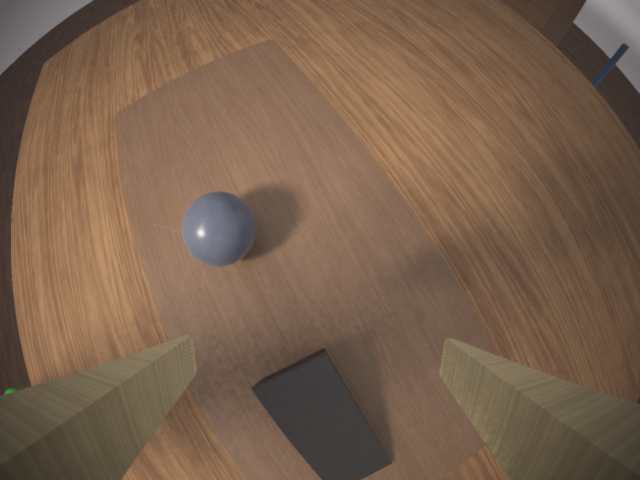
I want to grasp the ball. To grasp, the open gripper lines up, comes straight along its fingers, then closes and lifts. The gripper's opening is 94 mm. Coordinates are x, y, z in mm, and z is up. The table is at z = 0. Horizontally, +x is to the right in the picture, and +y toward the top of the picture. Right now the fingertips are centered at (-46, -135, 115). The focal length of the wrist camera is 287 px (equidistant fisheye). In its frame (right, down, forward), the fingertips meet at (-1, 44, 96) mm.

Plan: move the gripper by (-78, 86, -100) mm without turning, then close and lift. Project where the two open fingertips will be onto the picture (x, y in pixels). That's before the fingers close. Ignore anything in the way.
(169, 229) and (277, 230)

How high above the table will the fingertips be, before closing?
14 mm

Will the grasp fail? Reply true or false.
false

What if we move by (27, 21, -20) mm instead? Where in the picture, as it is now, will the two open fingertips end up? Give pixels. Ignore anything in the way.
(271, 308) and (472, 304)

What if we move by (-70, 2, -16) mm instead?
(93, 328) and (262, 352)

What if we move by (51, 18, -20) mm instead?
(327, 315) and (511, 305)

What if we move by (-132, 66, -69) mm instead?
(95, 241) and (192, 243)

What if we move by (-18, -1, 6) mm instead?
(147, 350) and (401, 365)

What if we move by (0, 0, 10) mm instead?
(182, 356) and (453, 359)

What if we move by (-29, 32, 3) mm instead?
(136, 267) and (366, 275)

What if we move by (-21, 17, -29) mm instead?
(182, 312) and (374, 319)
